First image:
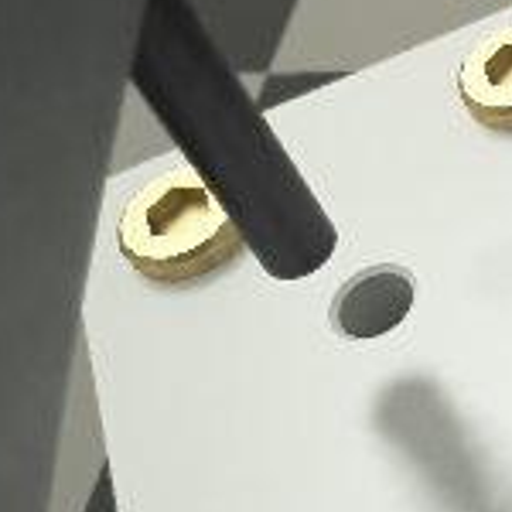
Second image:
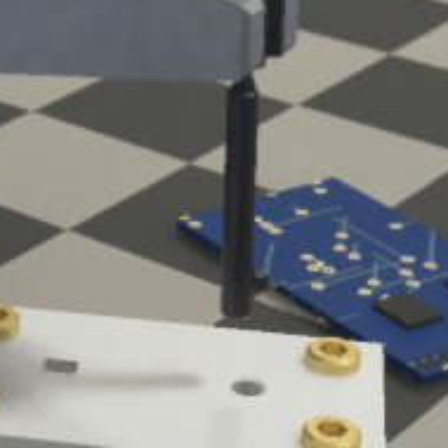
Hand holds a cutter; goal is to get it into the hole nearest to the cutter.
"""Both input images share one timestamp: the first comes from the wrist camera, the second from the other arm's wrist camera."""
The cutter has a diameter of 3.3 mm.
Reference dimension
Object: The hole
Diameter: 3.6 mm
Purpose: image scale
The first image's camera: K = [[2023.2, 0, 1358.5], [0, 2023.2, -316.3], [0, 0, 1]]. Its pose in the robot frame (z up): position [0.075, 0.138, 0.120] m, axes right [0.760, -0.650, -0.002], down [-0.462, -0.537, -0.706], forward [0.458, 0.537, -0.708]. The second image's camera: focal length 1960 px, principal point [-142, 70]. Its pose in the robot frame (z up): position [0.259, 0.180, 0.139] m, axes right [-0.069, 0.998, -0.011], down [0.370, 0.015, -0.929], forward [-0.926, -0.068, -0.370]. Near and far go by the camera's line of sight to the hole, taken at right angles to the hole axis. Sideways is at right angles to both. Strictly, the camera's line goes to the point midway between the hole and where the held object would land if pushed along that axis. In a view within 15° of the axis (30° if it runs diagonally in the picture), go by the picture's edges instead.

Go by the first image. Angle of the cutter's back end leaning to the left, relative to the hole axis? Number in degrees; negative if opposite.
-1
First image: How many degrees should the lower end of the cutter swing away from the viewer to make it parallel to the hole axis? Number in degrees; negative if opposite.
-2
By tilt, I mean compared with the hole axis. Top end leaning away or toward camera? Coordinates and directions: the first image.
toward
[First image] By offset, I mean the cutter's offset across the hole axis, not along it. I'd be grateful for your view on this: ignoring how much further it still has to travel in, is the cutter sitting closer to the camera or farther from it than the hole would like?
closer
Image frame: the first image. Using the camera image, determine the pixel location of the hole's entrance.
[373, 301]
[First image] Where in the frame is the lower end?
[301, 250]
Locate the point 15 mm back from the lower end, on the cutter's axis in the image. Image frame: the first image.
[179, 69]
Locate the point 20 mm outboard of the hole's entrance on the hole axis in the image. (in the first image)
[212, 74]
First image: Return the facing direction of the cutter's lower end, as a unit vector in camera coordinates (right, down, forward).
[-0.04, 0.70, 0.71]
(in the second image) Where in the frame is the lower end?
[235, 313]
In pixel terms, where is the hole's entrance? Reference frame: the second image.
[247, 386]
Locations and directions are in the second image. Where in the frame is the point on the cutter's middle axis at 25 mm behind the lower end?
[242, 103]
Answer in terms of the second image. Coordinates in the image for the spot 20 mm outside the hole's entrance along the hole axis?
[258, 222]
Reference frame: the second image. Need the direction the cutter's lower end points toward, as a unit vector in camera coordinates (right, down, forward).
[0.05, 0.92, 0.39]
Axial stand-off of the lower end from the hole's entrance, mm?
8.4 mm
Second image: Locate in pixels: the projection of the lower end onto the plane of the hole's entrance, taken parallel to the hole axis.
[231, 380]
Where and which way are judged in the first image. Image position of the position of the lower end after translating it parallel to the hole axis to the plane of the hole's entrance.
[364, 337]
